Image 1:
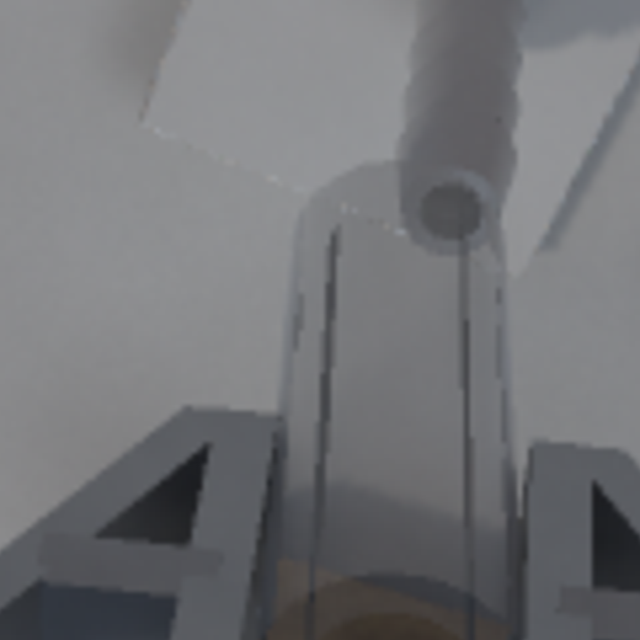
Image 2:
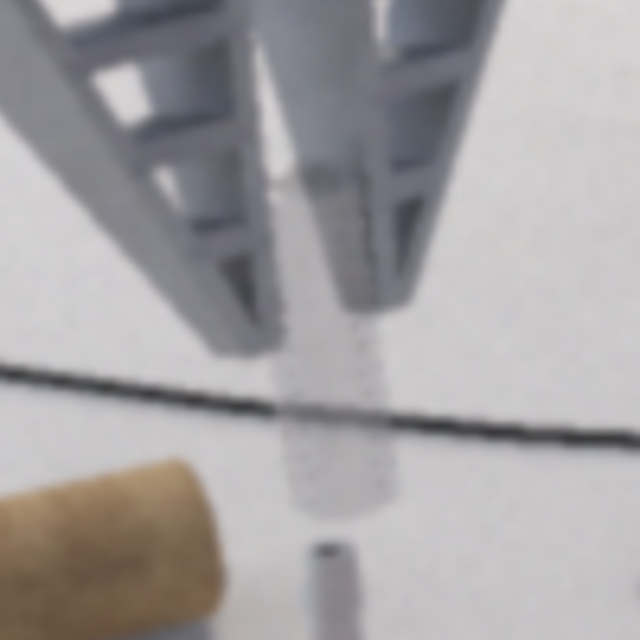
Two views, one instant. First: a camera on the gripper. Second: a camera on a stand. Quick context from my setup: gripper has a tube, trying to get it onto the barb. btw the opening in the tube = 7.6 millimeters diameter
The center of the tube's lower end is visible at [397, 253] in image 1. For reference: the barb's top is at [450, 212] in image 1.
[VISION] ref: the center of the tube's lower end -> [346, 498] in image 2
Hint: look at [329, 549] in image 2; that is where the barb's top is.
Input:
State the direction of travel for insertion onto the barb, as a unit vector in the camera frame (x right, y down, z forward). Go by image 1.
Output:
[0.10, -0.58, 0.81]

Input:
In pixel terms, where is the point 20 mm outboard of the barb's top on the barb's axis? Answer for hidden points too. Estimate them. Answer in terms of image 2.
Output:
[318, 380]

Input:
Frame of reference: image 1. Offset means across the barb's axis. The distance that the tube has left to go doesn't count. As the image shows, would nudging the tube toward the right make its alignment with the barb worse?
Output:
No

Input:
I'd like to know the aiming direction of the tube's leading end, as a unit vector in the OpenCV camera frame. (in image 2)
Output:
[0.11, 0.84, 0.53]

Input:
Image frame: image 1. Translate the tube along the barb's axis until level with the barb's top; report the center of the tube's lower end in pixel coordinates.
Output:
[403, 208]

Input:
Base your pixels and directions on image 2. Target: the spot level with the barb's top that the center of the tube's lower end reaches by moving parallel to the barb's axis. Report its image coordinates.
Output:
[349, 542]

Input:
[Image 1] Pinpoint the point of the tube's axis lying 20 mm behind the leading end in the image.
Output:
[393, 465]

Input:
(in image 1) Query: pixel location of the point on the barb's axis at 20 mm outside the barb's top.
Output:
[433, 393]

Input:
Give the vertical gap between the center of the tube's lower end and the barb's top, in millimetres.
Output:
5.4

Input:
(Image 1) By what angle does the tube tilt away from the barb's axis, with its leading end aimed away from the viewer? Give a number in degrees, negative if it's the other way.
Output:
-2.9

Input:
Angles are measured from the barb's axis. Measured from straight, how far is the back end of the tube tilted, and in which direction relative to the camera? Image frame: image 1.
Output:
2.9°, away from the camera

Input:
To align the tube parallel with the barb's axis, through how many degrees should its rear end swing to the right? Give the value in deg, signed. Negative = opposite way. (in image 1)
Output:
-3.2

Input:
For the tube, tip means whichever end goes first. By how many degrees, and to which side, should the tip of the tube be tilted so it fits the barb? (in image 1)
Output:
3.2° to the right

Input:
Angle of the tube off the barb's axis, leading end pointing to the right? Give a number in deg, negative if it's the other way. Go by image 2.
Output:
4.3

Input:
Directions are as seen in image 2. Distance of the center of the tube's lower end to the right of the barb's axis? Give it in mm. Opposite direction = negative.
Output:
2.2
